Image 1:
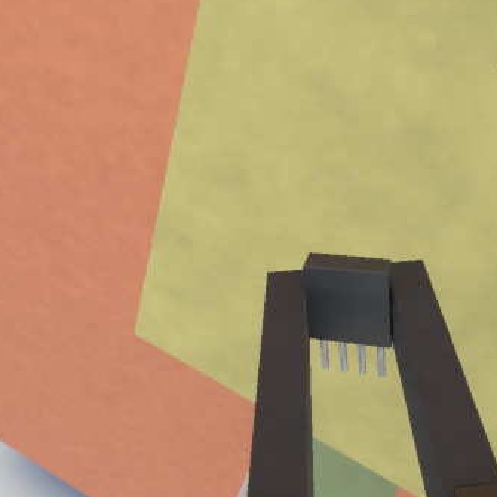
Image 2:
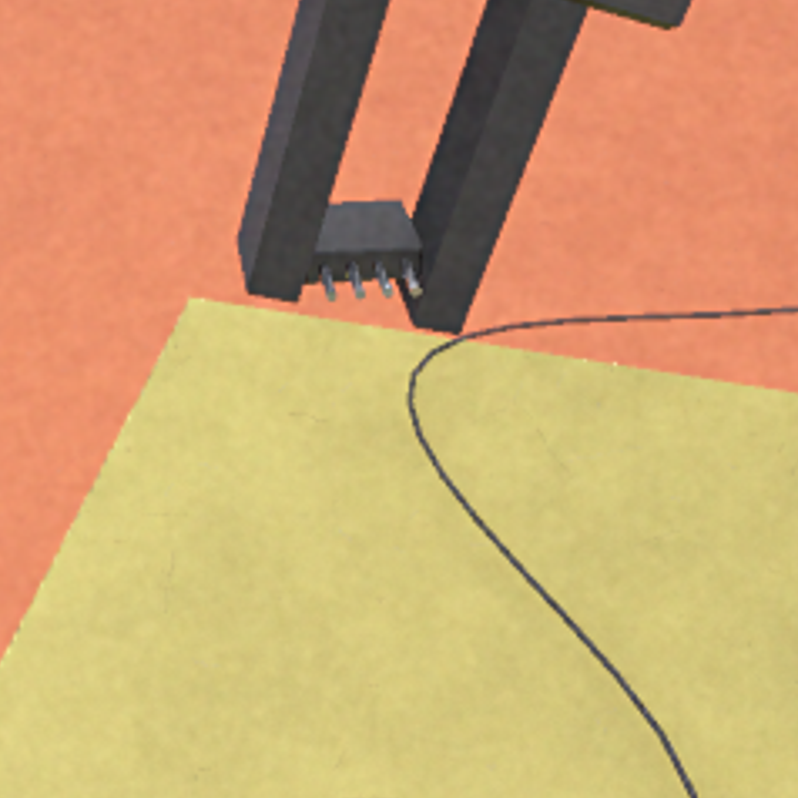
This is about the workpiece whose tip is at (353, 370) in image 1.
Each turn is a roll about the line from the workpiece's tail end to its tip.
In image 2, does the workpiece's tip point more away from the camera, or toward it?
toward
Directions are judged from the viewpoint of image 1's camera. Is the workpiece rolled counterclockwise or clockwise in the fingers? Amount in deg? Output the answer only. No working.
clockwise, 16°
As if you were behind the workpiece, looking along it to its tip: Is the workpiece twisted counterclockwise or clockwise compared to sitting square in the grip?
clockwise
